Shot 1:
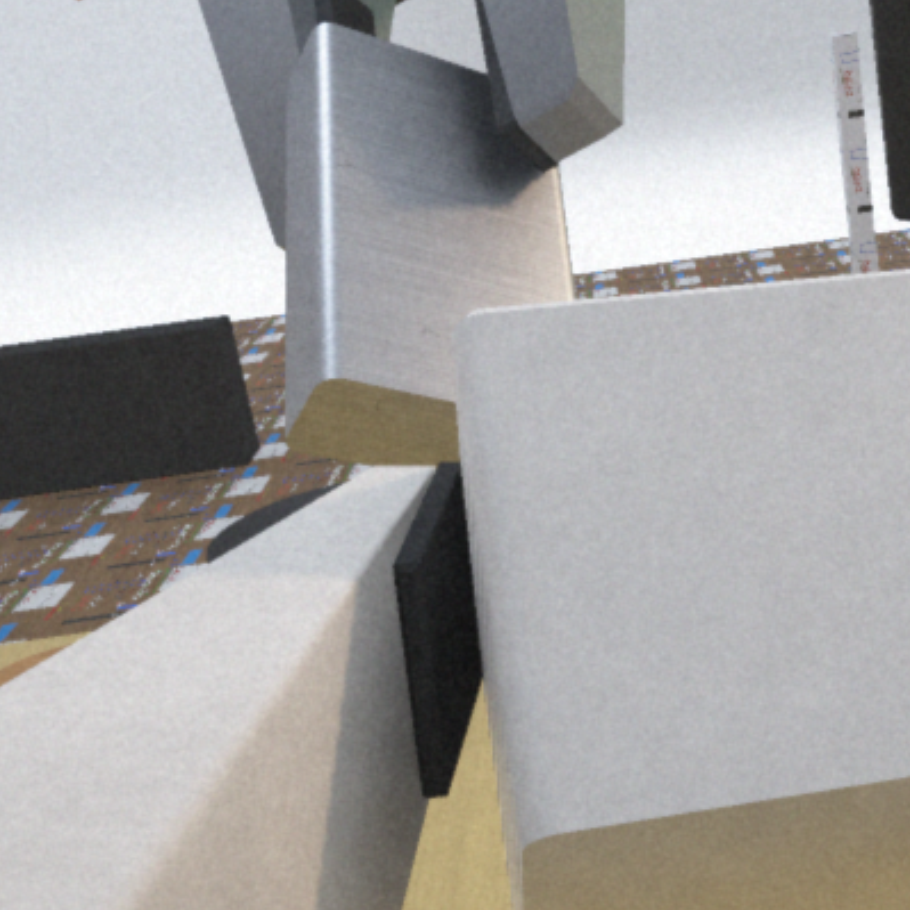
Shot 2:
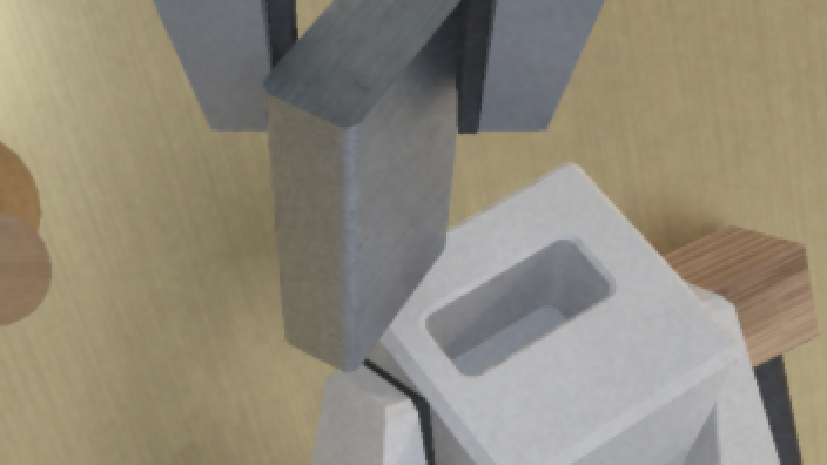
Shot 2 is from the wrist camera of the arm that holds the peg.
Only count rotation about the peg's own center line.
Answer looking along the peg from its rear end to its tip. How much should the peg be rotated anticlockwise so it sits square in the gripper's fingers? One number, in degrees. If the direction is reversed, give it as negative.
31

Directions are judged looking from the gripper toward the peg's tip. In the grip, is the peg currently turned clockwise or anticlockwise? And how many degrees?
31° clockwise

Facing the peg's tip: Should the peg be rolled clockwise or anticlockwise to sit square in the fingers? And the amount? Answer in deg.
31° clockwise

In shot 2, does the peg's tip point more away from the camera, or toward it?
Away
